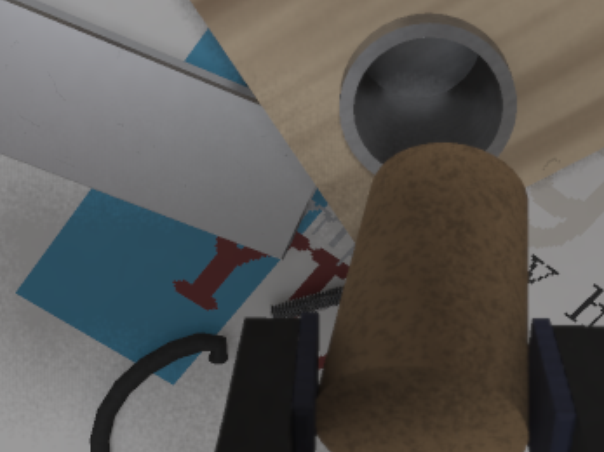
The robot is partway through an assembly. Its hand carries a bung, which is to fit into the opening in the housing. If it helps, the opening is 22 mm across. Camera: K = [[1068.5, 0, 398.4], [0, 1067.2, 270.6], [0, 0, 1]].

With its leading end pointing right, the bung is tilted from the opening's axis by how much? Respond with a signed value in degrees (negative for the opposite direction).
11.0
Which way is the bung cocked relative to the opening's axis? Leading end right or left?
right
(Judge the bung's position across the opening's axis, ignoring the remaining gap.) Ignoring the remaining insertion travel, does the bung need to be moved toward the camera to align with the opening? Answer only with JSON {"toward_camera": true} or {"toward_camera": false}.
{"toward_camera": true}
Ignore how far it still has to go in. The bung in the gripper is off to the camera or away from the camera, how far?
Away from the camera, 0.7 mm.
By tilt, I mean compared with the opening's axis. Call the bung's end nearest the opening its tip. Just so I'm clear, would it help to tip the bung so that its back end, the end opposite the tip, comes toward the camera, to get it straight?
Yes
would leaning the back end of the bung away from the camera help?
no
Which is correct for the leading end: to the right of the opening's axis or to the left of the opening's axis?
right
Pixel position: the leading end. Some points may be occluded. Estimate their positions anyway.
(448, 202)
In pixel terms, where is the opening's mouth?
(428, 110)
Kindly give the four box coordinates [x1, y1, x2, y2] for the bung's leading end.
[370, 142, 528, 256]
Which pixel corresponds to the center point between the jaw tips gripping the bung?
(422, 361)
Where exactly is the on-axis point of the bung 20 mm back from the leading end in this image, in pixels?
(432, 328)
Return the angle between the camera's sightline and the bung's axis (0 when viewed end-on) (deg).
44.9
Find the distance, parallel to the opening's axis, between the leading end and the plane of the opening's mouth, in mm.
29.1 mm
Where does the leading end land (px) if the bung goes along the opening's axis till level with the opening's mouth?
(435, 113)
